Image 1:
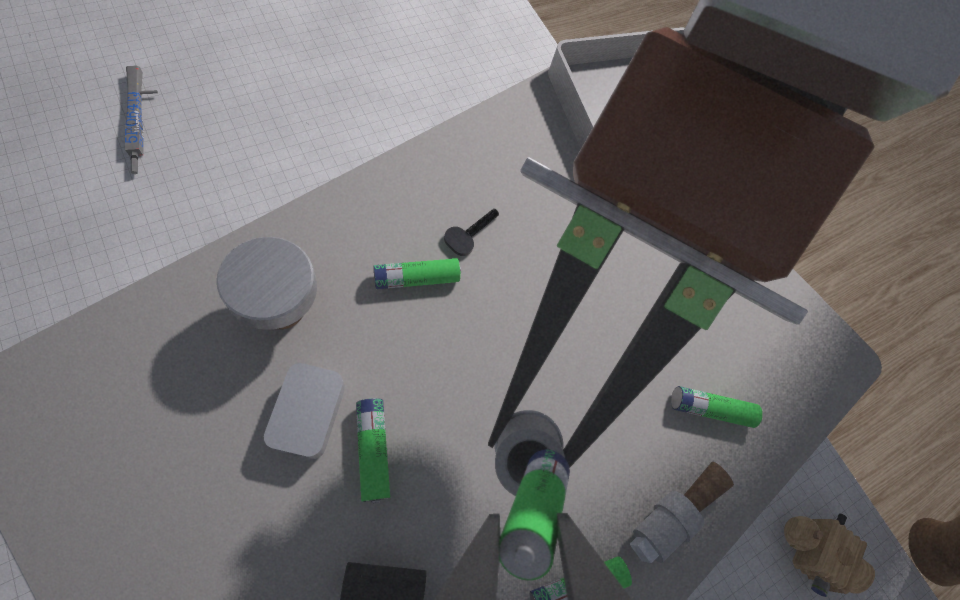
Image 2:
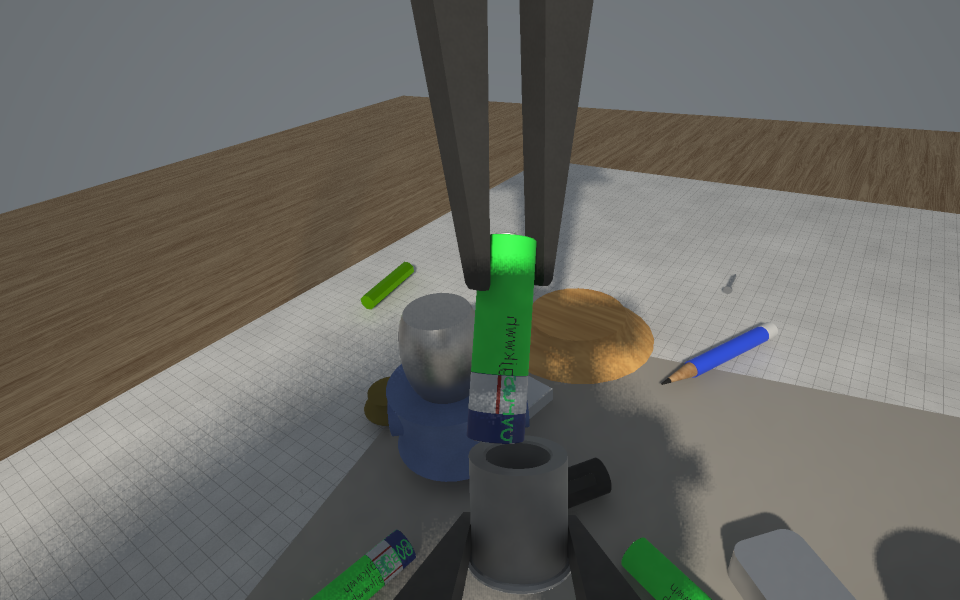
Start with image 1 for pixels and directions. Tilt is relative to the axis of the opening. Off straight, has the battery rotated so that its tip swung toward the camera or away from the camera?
Toward the camera
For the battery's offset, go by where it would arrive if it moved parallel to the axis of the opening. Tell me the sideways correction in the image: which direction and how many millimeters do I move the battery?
Left, 6.2 mm
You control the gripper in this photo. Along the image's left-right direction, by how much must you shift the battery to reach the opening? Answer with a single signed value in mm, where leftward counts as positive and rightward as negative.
+6.2 mm
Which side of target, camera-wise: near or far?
Far.
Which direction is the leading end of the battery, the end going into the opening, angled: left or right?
right
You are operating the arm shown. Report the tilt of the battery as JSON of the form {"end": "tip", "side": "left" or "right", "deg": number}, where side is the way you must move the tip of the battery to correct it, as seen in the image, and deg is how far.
{"end": "tip", "side": "left", "deg": 11}
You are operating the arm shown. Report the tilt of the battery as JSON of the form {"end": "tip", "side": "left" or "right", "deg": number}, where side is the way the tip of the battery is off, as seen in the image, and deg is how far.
{"end": "tip", "side": "right", "deg": 11}
